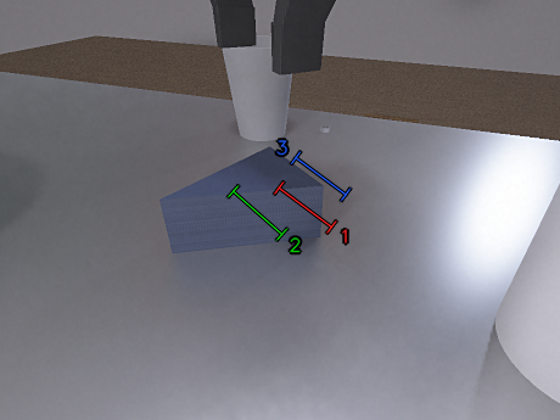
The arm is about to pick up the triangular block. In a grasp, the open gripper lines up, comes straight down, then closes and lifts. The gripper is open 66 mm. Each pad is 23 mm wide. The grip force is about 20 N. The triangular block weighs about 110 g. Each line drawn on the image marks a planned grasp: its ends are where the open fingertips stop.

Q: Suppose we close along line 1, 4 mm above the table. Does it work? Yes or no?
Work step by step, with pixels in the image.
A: Open fingertips: (279, 188) and (331, 227)
Way in: a finger hits the triangular block at (264, 149).
Answer: No
